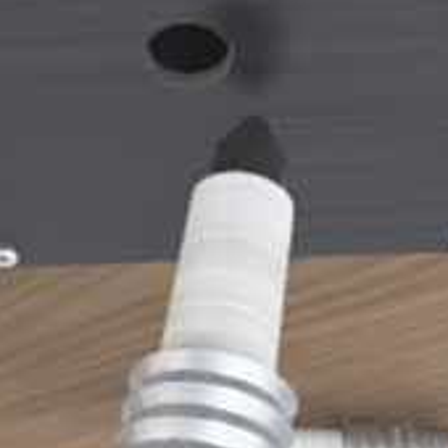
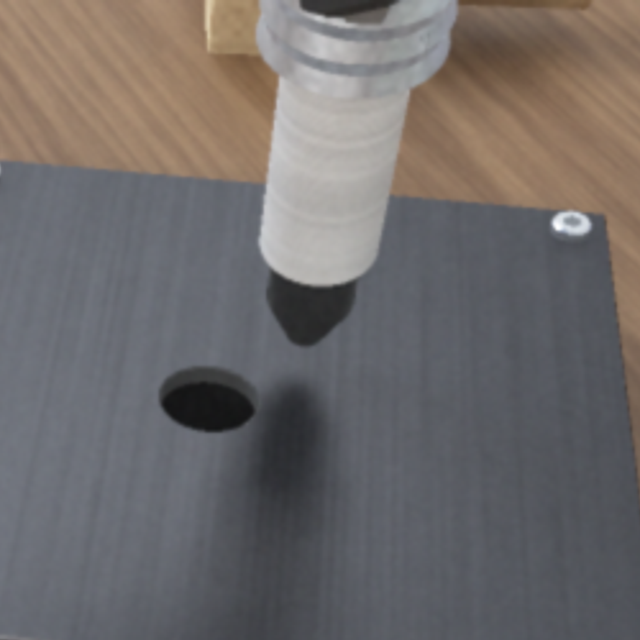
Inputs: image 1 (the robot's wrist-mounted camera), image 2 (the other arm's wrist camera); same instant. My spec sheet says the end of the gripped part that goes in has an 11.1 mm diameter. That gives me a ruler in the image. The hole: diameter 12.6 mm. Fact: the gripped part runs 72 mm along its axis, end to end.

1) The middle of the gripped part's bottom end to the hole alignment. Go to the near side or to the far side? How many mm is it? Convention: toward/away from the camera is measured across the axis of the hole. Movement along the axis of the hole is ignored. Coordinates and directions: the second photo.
9.5 mm to the near side
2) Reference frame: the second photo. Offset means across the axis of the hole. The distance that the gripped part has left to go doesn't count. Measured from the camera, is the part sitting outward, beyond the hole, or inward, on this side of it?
Outward
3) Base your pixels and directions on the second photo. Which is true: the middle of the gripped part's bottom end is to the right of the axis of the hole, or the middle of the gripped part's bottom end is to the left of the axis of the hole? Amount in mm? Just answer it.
10.8 mm right
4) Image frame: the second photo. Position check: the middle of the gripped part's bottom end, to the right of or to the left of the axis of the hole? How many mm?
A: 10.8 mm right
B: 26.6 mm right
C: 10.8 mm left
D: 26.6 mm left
A
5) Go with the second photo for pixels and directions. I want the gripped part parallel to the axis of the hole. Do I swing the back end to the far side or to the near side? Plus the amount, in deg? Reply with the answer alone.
7.7° to the far side
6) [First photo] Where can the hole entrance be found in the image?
(187, 55)
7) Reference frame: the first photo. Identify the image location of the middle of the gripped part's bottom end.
(255, 126)
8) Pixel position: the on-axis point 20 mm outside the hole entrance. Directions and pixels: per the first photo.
(183, 161)
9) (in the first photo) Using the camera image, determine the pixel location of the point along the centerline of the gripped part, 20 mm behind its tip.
(237, 234)
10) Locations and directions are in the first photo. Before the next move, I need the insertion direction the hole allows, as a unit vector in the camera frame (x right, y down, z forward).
[0.03, -0.70, 0.71]
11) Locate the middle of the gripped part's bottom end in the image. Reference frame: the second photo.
(304, 333)
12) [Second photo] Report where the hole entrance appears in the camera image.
(209, 398)
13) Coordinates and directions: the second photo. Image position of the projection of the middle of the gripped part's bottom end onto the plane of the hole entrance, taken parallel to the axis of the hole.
(299, 362)
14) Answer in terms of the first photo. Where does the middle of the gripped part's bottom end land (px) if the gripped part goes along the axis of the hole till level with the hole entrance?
(254, 103)
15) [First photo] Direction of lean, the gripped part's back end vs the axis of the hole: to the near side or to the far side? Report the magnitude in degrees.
0.6° to the near side
